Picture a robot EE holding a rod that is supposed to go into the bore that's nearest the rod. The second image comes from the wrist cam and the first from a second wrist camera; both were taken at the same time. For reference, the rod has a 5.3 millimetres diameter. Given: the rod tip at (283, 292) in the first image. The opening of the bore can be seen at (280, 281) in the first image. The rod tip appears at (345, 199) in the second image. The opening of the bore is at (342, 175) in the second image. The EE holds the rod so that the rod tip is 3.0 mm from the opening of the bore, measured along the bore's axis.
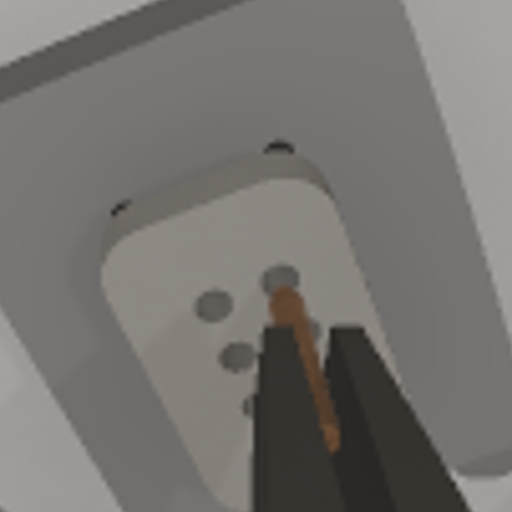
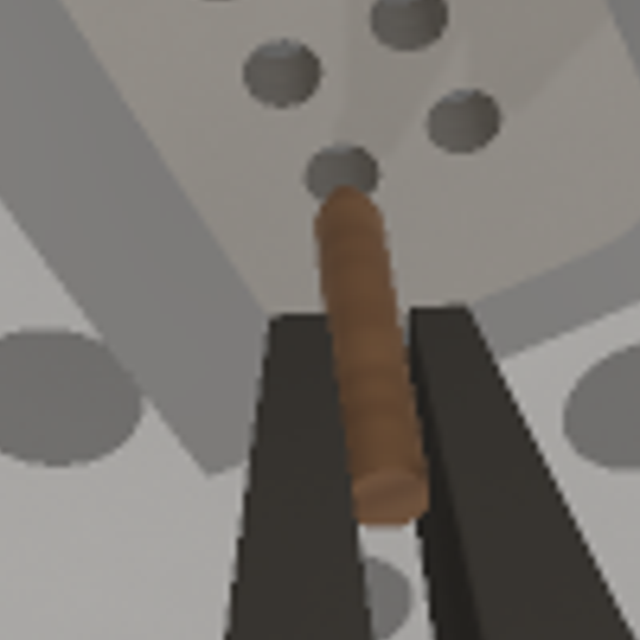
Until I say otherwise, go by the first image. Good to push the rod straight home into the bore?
Yes. It's lined up and straight, so push it straight in.
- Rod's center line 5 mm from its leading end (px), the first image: (288, 313)
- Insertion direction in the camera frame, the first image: [0.00, -0.57, 0.82]
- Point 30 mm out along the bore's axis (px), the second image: (380, 441)
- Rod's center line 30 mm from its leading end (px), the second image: (384, 478)
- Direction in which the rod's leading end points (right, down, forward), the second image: [-0.10, -0.51, 0.85]
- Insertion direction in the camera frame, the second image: [-0.10, -0.51, 0.86]
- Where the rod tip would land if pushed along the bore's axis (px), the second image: (342, 177)
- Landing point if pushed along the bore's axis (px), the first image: (280, 280)
